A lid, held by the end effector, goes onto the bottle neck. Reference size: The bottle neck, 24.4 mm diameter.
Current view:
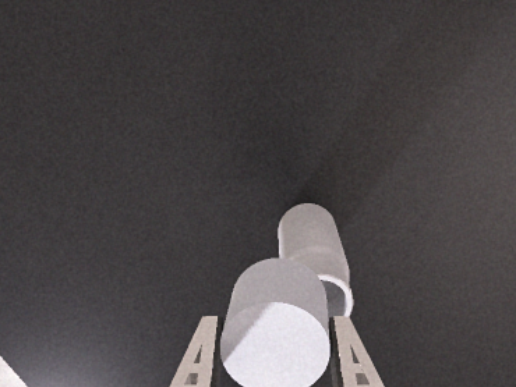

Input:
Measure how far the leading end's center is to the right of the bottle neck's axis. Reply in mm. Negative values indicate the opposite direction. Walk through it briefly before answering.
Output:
Leading end at (279, 301), bottle neck at (319, 305)
Gap along the axis ≈ 23.2 mm
Pushed straight on, it lands at (278, 270)
Its miss has a component of 37.6 px to the left
Scale that way ≈ 2.81 px/mm
Offset = 37.6 / 2.81 = 13.4 mm
So: -13.4
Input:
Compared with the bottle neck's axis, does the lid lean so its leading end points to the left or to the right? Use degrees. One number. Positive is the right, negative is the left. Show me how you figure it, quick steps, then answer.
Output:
Leading end at (279, 301)
20 mm back along its center line: (276, 333)
If it were straight, that would be at (280, 334)
The difference has a component of 4.2 px to the left
At about 3.54 px/mm, that's 4.2 / 3.54 = 1.2 mm
Its rear end leans asin(1.2 / 20) = 3° that way, so its leading end points to the right
So: 3
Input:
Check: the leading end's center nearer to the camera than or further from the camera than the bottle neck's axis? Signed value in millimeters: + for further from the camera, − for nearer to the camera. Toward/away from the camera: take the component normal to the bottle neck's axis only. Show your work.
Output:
Leading end at (279, 301), bottle neck at (319, 305)
Gap along the axis ≈ 23.2 mm
Pushed straight on, it lands at (278, 270)
Its miss has a component of 38.8 px nearer to the camera
Scale that way ≈ 2.52 px/mm
Offset = 38.8 / 2.52 = 15.4 mm
So: -15.4
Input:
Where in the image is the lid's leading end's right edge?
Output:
(326, 297)
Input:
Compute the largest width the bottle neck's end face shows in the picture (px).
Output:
65 px
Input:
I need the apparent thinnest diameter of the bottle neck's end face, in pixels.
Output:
56 px
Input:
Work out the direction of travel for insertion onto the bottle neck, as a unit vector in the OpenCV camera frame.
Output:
[0.00, -0.51, 0.86]
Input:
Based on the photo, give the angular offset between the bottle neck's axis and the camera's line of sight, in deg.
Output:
28 deg
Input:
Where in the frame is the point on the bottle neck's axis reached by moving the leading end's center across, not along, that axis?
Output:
(325, 338)
